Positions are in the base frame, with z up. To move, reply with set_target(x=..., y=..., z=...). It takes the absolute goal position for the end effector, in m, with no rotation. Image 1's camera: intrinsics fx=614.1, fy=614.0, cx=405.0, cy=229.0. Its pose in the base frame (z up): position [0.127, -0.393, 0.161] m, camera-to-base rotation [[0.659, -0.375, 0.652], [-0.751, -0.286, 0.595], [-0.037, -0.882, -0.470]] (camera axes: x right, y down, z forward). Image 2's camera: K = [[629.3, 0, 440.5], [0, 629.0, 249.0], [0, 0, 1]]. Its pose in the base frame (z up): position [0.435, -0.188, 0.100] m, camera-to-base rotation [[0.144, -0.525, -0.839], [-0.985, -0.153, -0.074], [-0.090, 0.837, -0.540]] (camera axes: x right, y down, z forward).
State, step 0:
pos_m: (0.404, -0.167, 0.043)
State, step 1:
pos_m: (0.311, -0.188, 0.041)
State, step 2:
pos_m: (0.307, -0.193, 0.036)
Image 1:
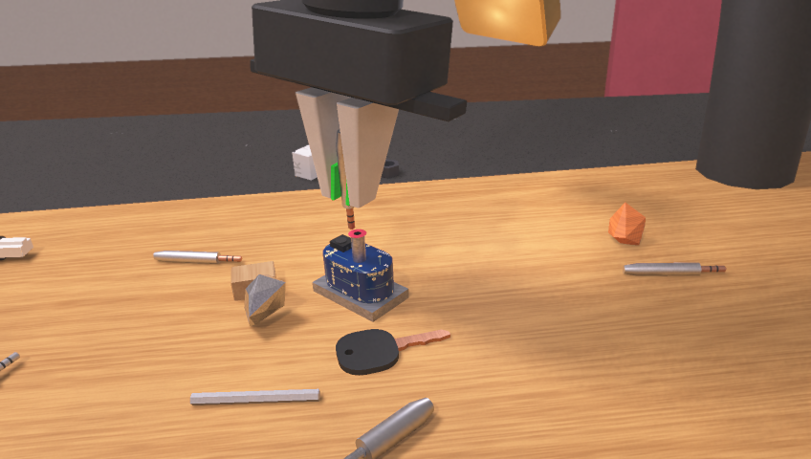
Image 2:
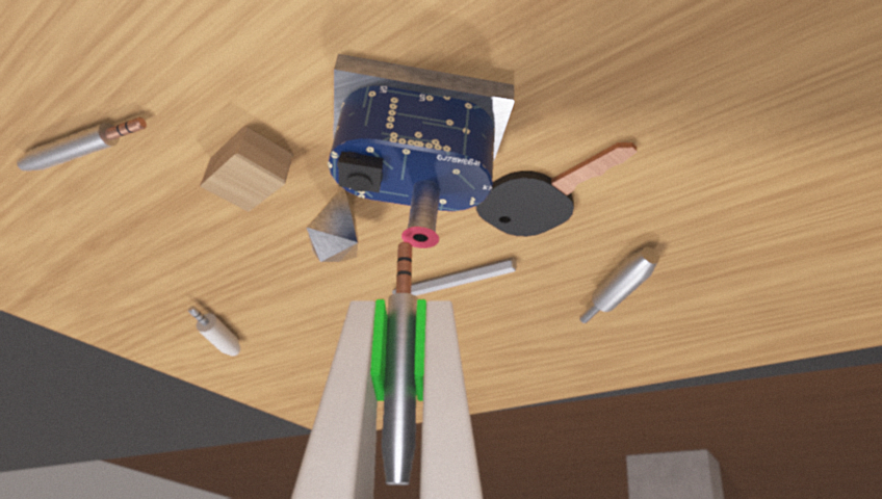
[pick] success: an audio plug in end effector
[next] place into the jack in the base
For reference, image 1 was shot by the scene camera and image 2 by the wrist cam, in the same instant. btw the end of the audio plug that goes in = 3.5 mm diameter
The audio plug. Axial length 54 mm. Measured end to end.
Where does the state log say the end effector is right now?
(0.307, -0.193, 0.036)
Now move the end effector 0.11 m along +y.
set_target(x=0.307, y=-0.083, z=0.036)
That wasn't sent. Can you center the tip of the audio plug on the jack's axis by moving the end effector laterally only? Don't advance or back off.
set_target(x=0.307, y=-0.196, z=0.036)
